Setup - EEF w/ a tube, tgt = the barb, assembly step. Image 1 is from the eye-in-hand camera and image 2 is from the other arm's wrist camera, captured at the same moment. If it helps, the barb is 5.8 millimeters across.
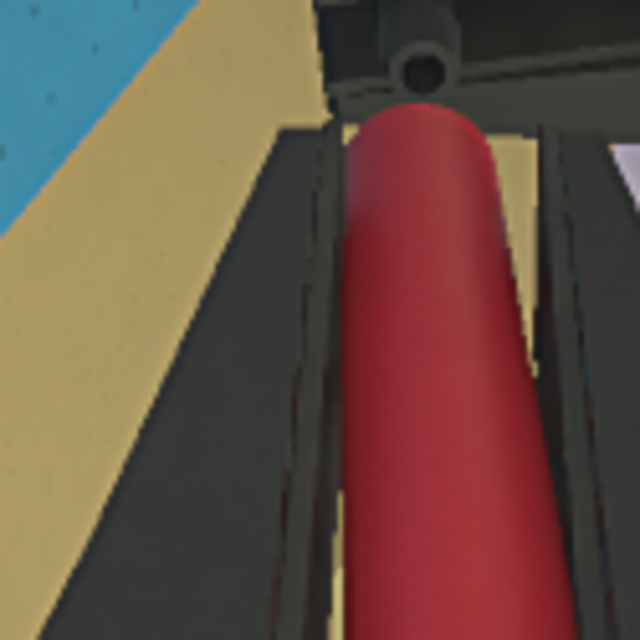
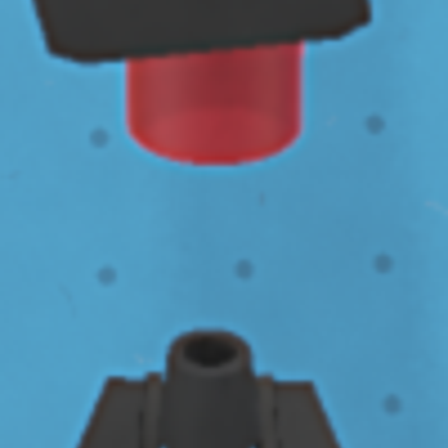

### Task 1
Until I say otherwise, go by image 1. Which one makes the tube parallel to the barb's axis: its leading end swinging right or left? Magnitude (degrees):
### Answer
left, 0.9°
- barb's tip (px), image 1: (423, 73)
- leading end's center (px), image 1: (417, 174)
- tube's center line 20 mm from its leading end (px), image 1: (437, 396)
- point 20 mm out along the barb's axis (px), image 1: (448, 247)
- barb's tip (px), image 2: (209, 351)
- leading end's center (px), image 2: (213, 130)
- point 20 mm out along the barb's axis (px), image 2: (211, 2)
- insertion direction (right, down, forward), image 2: [0.01, 0.95, 0.31]
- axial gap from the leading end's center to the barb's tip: 12.5 mm
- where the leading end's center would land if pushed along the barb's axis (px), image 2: (212, 339)
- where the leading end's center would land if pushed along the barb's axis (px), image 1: (405, 73)
